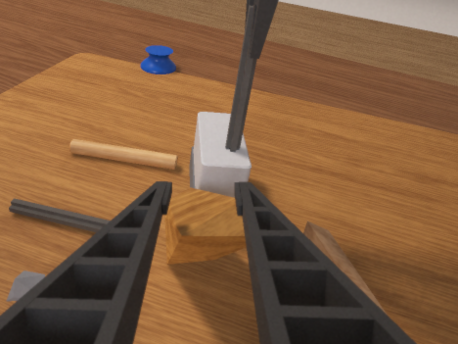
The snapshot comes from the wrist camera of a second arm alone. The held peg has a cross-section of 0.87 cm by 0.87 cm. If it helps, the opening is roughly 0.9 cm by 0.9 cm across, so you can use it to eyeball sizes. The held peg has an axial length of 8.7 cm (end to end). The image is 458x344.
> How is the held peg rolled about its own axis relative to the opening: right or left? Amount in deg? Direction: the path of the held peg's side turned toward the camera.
Unclear from this view: somewhere between 15.0° left and 17.0° right. I'd look again from closer, or from another side.
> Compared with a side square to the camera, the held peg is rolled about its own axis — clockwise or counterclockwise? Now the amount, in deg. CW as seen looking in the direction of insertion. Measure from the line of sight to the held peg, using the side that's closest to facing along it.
Can't tell exactly from this view: somewhere between 8.0° clockwise and 24.0° counterclockwise. A closer look or another angle would help.
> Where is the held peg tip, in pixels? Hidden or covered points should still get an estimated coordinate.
(232, 146)
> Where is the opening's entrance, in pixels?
(232, 148)
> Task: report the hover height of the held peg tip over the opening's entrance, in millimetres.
1.0 mm
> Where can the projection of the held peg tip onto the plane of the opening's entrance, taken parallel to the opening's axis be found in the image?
(232, 148)
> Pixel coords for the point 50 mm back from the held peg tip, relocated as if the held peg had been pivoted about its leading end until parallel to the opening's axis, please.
(246, 72)
